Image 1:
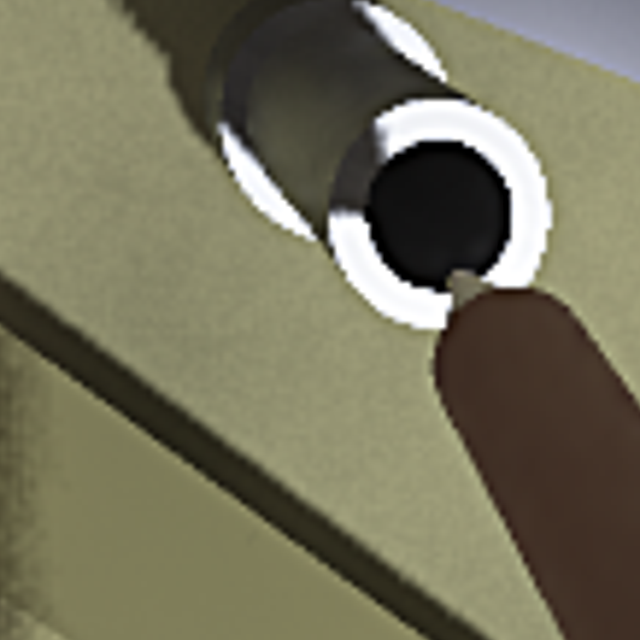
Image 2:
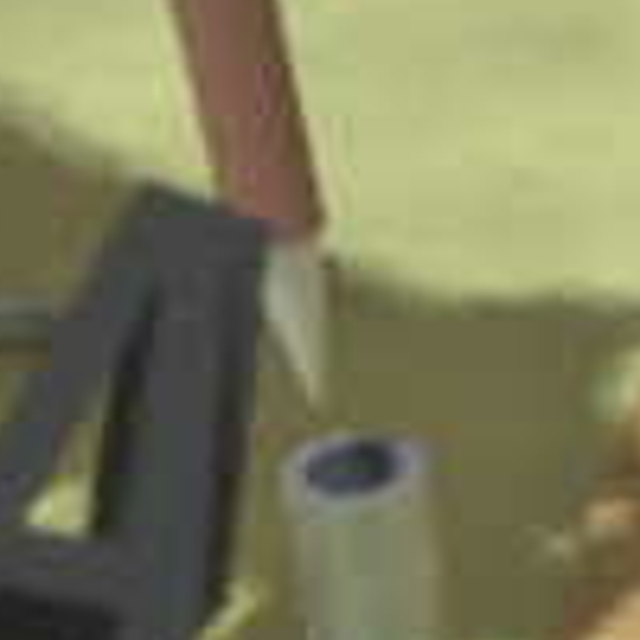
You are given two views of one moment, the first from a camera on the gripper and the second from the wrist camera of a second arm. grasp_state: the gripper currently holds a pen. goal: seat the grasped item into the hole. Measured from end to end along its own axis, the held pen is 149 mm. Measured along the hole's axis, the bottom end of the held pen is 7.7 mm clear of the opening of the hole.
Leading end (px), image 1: [458, 277]
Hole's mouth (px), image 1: [440, 216]
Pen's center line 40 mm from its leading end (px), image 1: [585, 484]
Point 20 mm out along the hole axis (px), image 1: [505, 276]
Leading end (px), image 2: [319, 404]
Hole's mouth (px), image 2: [354, 468]
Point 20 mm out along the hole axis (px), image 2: [327, 295]
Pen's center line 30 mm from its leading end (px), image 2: [252, 124]
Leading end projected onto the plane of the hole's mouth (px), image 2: [329, 469]
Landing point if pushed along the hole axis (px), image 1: [435, 253]
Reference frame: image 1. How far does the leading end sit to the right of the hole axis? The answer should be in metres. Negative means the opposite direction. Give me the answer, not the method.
-0.0005
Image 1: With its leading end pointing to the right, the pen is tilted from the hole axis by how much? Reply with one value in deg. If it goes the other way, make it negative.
+2
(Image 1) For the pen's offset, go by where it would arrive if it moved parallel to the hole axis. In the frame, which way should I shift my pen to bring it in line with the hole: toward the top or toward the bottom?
top
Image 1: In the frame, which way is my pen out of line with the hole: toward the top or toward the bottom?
bottom
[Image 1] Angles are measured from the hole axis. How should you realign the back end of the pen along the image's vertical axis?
Tilt it up
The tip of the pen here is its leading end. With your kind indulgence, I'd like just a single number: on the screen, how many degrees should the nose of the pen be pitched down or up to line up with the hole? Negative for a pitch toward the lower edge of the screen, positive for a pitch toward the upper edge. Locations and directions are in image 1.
-4°
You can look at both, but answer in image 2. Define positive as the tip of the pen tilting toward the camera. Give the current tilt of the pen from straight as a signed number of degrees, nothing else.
2
